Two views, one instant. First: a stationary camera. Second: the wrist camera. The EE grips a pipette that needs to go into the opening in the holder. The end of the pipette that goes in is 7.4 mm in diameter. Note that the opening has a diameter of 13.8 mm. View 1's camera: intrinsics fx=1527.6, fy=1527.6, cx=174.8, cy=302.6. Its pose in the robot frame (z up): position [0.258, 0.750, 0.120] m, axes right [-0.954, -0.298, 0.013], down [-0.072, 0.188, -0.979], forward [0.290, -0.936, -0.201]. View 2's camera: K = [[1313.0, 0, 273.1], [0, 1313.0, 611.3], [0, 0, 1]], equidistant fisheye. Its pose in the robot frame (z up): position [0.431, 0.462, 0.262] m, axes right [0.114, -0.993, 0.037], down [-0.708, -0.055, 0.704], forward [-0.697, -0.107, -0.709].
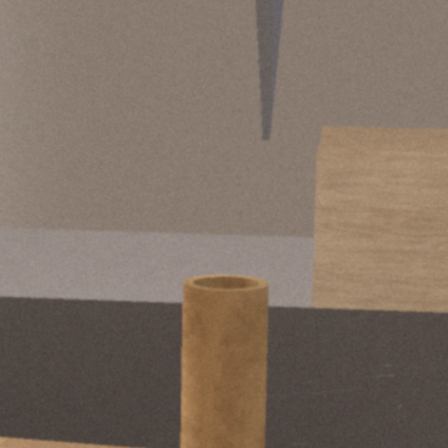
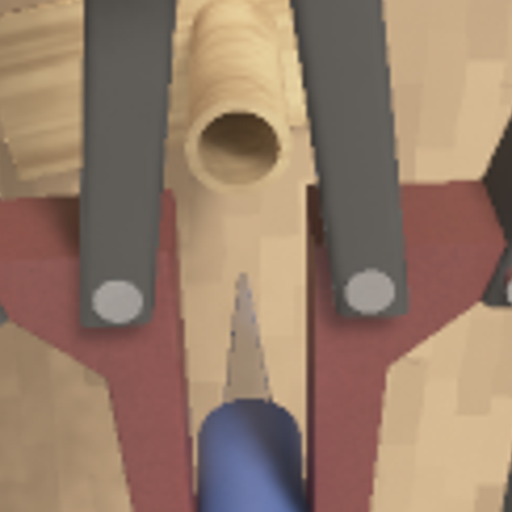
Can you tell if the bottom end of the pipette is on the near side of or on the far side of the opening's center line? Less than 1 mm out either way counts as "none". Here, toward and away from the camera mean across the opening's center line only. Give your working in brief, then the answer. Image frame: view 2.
View 2: tip at (243, 276), opening at (238, 148)
View 1: tip at (266, 139), opening at (225, 282)
Let g be the gap along the axis, d the offset away from view 2's camera, and s the offset to the right in view 2
s ≈ 0.0 mm
In view 2 it looks 19.4 mm out along the axis: 0.42 g + 0.91 d = 19.4
In view 1 it looks 29.2 mm out along the axis: 0.98 g - 0.03 d + 0.19 s = 29.2
Solving: g = 30.0 mm, d = 7.5 mm
So: Far side
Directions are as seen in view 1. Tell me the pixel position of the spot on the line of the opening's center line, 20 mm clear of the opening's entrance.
(227, 186)
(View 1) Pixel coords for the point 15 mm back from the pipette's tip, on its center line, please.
(268, 64)
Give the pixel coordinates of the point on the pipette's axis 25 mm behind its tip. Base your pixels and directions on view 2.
(246, 369)
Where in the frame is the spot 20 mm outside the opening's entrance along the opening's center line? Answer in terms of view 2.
(240, 202)
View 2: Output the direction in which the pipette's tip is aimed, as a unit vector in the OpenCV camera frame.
[-0.04, -0.70, 0.71]
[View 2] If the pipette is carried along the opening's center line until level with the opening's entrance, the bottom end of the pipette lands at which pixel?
(240, 189)
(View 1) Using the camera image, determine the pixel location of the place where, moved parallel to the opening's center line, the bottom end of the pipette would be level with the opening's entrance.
(262, 284)
